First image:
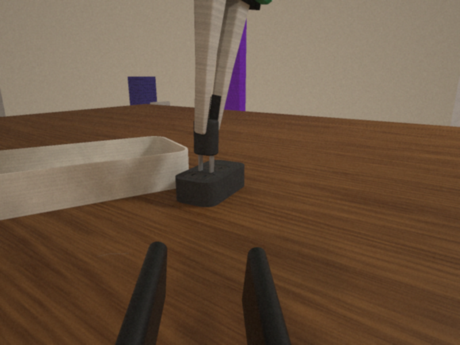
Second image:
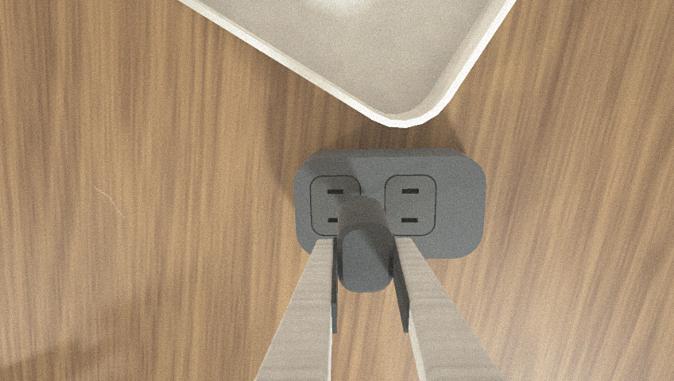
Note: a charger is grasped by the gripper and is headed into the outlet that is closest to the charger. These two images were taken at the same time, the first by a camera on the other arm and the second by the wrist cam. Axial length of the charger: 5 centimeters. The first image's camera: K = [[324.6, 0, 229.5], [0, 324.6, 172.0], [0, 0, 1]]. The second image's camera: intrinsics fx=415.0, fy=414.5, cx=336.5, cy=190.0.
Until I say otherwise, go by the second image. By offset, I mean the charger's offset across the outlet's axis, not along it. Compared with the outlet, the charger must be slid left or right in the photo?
Left
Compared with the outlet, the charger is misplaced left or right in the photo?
Right
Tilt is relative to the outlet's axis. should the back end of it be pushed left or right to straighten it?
left
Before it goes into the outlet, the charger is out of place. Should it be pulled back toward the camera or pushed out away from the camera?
Pulled back
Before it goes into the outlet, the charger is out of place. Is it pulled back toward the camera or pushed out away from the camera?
Pushed out
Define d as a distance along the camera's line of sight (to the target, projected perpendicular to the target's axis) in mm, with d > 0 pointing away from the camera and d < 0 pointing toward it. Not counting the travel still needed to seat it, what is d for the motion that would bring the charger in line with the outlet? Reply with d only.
-1
